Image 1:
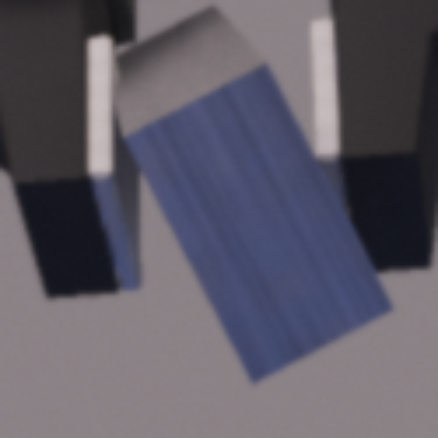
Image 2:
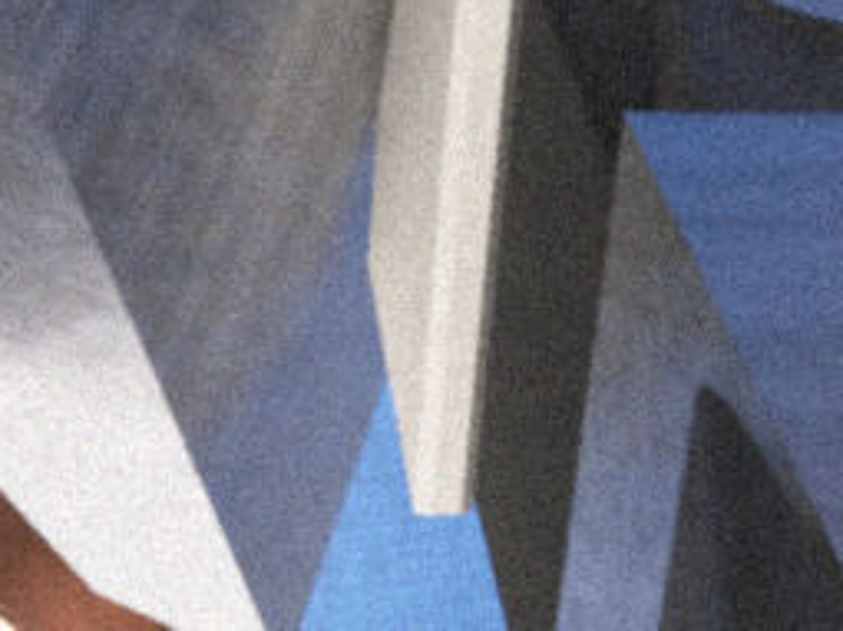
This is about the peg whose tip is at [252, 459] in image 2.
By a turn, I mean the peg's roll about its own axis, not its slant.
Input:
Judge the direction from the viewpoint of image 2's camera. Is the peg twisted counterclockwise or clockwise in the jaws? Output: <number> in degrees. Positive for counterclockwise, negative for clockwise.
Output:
-23

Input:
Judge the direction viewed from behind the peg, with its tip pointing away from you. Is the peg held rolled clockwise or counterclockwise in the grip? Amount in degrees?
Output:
23° clockwise

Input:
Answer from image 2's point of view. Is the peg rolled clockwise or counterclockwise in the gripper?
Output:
Clockwise
